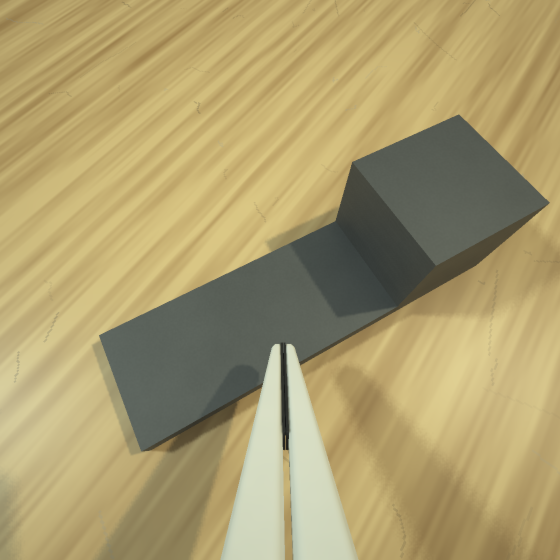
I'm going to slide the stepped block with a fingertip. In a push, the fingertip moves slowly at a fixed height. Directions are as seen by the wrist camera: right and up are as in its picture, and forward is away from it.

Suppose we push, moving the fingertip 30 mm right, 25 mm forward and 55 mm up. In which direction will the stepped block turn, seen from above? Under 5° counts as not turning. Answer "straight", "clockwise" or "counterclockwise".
clockwise
